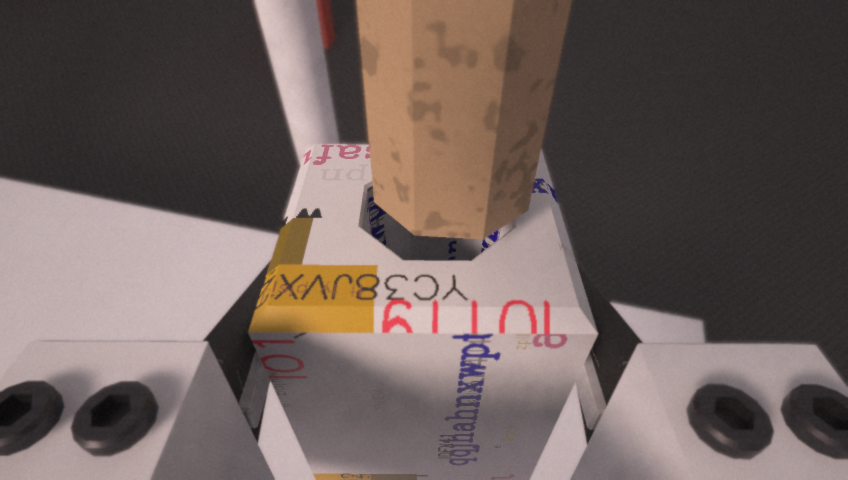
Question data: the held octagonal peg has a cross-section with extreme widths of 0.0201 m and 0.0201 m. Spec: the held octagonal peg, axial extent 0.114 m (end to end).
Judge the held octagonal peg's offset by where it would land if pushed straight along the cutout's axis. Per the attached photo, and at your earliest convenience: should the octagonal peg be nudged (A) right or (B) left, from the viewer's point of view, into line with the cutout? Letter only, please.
B
